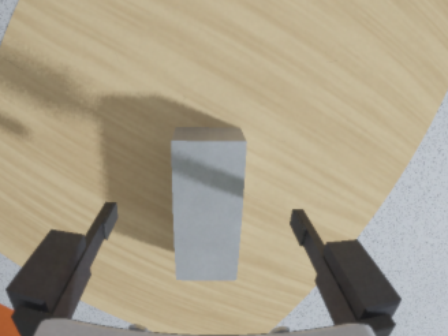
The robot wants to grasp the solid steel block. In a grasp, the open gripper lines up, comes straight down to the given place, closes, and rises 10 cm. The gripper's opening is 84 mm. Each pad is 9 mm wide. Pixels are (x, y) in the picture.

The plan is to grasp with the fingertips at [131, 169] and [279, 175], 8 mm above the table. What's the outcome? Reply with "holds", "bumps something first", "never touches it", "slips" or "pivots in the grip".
holds
